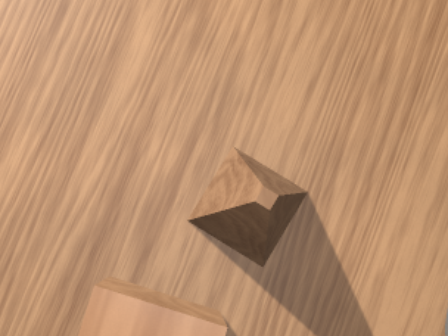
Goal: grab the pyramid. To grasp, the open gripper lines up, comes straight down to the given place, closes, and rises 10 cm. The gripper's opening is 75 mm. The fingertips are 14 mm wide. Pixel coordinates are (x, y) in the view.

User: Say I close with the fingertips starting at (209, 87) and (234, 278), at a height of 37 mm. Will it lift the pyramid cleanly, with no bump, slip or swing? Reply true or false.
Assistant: false
